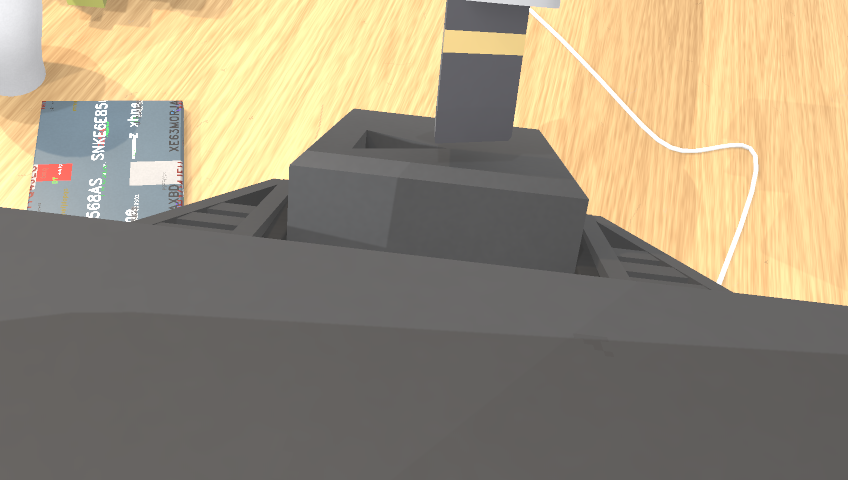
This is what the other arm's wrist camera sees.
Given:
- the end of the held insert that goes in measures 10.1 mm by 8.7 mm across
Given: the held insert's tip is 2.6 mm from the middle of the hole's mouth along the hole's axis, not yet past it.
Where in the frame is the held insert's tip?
x=459, y=136

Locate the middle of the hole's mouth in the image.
x=389, y=141

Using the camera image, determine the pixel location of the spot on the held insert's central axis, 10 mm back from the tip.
x=470, y=44

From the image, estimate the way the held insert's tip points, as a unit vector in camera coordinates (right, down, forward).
[-0.09, 0.93, 0.37]

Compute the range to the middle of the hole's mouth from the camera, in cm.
8.0 cm

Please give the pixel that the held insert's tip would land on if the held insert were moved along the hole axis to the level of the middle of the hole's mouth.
x=457, y=158

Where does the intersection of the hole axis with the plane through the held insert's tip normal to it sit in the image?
x=390, y=120

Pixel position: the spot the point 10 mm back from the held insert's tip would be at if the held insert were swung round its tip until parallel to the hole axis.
x=471, y=44

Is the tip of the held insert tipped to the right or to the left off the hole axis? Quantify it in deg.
Right, 0.9 degrees

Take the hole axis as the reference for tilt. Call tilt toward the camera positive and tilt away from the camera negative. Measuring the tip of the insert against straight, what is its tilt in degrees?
-2.1°

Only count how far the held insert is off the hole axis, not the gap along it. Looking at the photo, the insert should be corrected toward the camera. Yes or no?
No

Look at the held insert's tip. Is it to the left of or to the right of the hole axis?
Right

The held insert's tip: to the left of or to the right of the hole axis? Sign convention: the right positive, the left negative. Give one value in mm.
8.2

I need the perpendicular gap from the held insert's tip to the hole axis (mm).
9.8 mm
